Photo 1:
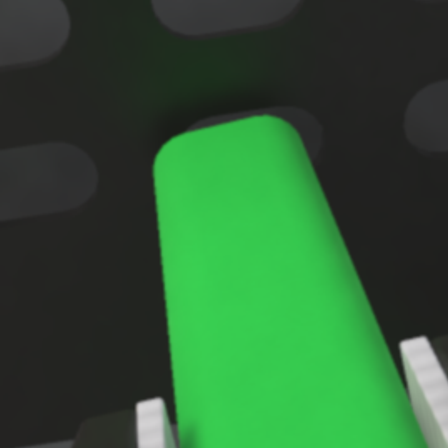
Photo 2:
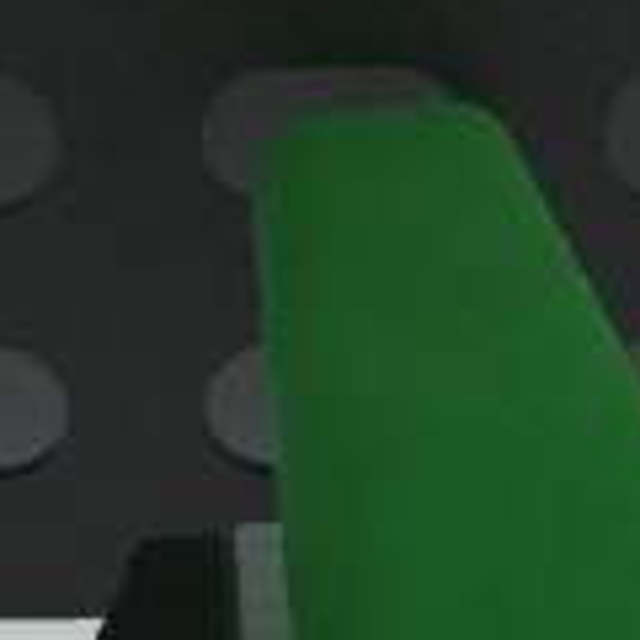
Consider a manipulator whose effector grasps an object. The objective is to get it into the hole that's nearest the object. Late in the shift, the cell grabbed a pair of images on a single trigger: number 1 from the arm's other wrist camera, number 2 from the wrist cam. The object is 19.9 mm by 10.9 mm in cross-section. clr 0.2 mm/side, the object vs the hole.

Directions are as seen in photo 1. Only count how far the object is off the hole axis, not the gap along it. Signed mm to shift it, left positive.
-3.3 mm

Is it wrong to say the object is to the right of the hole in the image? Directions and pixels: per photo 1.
Yes

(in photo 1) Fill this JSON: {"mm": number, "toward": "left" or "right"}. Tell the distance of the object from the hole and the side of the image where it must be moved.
{"mm": 3.3, "toward": "right"}

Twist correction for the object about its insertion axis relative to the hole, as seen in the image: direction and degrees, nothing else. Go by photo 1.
clockwise 5°

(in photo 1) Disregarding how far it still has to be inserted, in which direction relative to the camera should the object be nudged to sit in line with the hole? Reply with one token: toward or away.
away

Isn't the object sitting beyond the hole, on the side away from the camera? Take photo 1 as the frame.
No

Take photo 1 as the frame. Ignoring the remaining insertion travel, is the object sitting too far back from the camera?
No.
